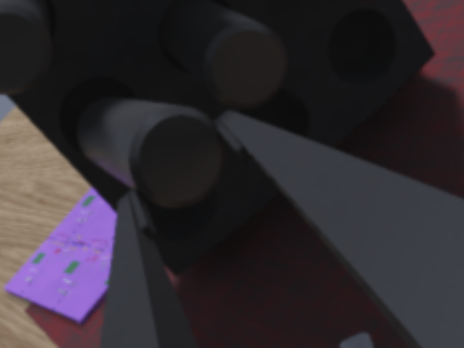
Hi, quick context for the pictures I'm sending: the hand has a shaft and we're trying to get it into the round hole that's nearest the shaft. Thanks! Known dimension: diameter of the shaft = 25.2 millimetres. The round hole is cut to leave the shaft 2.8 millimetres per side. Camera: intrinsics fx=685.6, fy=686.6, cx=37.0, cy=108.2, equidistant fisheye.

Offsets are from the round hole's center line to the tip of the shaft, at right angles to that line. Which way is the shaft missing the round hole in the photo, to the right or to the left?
It's missing it to the right.

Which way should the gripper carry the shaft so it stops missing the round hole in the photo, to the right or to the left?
It should carry it to the left.

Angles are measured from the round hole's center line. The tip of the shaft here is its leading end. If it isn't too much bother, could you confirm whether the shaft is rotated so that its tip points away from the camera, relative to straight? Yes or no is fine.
Yes

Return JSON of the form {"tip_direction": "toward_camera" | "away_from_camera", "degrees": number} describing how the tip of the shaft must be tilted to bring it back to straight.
{"tip_direction": "toward_camera", "degrees": 10}

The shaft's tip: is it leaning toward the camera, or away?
away

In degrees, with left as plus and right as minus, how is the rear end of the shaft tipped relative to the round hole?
-9°

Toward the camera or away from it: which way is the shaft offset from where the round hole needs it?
Away
